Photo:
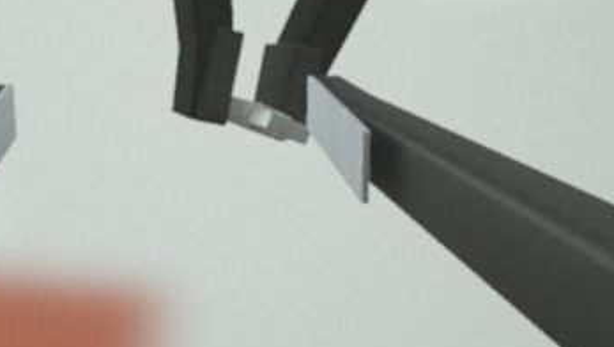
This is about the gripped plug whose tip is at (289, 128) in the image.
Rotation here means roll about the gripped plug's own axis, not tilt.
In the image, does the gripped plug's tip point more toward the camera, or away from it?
Toward
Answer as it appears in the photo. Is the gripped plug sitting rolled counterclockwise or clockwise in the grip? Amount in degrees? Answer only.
Clockwise, 12.3°
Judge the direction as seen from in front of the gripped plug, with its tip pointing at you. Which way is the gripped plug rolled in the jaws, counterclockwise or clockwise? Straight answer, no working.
Clockwise
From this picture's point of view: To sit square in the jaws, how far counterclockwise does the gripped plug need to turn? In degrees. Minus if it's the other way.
12.3
